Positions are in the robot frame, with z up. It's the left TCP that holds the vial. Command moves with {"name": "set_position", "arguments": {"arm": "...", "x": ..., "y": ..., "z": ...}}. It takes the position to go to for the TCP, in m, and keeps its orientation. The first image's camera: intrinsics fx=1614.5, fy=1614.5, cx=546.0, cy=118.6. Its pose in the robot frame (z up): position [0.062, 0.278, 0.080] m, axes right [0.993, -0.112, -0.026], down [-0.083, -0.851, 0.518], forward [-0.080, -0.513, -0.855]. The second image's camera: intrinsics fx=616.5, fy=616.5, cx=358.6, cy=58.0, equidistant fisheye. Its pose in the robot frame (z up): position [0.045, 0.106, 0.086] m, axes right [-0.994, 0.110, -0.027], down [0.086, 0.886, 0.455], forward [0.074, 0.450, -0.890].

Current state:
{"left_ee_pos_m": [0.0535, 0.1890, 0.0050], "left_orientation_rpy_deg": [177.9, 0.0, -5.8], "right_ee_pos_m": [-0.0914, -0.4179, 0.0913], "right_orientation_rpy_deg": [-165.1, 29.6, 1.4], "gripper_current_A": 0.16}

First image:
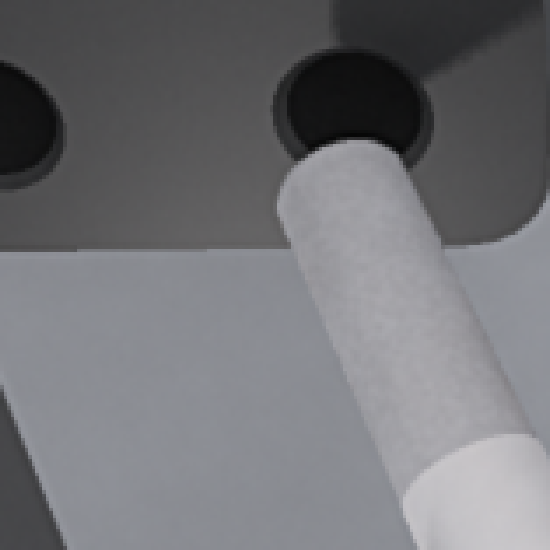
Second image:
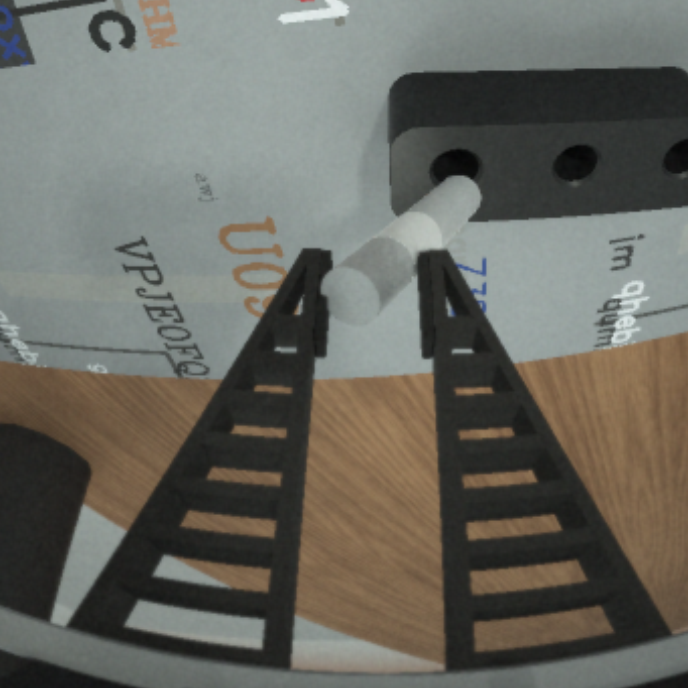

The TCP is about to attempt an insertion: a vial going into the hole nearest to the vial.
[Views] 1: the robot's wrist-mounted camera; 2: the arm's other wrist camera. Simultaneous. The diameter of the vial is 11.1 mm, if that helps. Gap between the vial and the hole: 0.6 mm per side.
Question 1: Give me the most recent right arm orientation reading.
[-165.1, 29.6, 1.4]
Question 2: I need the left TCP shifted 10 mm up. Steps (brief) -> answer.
Now at [0.0535, 0.1890, 0.0050]
Move by [0.0000, 0.0000, 0.0100]
x: 0.0535 + 0.0000 = 0.0535
y: 0.1890 + 0.0000 = 0.1890
z: 0.0050 + 0.0100 = 0.0150
=> {"name": "set_position", "arguments": {"arm": "left", "x": 0.0535, "y": 0.1890, "z": 0.0150}}
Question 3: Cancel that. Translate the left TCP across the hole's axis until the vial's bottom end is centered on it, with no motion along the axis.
{"name": "set_position", "arguments": {"arm": "left", "x": 0.0536, "y": 0.1890, "z": 0.0050}}
